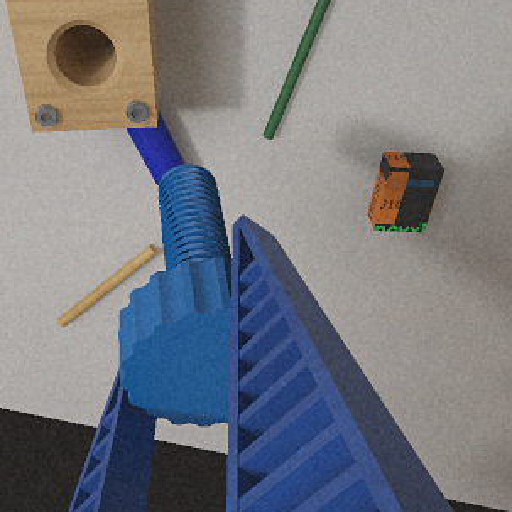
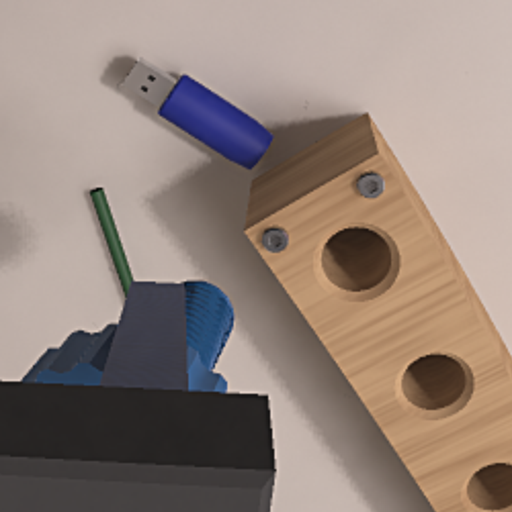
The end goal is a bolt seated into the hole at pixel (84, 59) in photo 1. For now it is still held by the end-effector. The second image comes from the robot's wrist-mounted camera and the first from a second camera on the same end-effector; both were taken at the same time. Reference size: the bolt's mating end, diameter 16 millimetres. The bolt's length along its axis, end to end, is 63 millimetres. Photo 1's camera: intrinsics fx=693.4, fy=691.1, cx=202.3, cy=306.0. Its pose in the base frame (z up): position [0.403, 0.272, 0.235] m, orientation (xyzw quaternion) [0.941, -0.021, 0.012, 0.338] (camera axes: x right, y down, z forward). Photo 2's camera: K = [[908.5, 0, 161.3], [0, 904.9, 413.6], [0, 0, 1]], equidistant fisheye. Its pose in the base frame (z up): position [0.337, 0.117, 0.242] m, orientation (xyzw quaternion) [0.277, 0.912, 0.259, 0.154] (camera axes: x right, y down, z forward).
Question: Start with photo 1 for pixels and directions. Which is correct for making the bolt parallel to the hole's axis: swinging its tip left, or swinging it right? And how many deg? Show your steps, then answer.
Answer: Tip at (187, 187)
50 mm back along its center line: (208, 327)
If it were straight, that would be at (191, 307)
The difference has a component of 20.3 px right
At about 4.7 px/mm, that's 20.3 / 4.7 = 4.3 mm
Its tail end leans asin(4.3 / 50) = 5° that way, so its tip points left
=> right, 5°
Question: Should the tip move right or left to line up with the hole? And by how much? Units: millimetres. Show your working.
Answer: Tip at (187, 187), hole at (84, 59)
Gap along the axis ≈ 36.0 mm
Pushed straight in, it lands at (184, 128)
Its miss has a component of 106.0 px right
Scale that way ≈ 3.44 px/mm
Offset = 106.0 / 3.44 = 30.8 mm
=> left, 30.8 mm
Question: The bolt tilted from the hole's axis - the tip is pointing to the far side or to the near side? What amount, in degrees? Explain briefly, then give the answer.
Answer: Tip at (187, 187)
50 mm back along its center line: (208, 327)
If it were straight, that would be at (191, 307)
The difference has a component of 20.0 px to the far side
At about 3.63 px/mm, that's 20.0 / 3.63 = 5.5 mm
Its tail end leans asin(5.5 / 50) = 6° that way, so its tip points to the near side
=> near side, 6°
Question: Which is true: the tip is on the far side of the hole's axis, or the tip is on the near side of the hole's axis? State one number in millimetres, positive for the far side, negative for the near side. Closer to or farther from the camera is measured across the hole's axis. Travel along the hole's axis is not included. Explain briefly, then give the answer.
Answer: Photo 1: tip at (187, 187), hole at (84, 59)
Photo 2: tip at (198, 313), hole at (356, 263)
Let g be the gap along the axis, d the offset away from photo 1's camera, and s the offset to the right in photo 1
s ≈ 30.8 mm
In photo 1 it looks 22.5 mm out along the axis: 0.36 g + 0.91 d - 0.19 s = 22.5
In photo 2 it looks 6.5 mm out along the axis: 0.42 g - 0.88 d + 0.22 s = 6.5
Solving: g = 35.3 mm, d = 17.2 mm
=> +17.2
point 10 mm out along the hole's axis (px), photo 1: (81, 72)
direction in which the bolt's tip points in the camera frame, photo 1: [-0.11, -0.72, 0.68]
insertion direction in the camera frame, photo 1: [-0.04, -0.64, 0.77]
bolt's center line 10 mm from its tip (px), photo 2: (187, 332)
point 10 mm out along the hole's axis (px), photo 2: (358, 280)
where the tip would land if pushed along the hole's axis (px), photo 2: (213, 245)
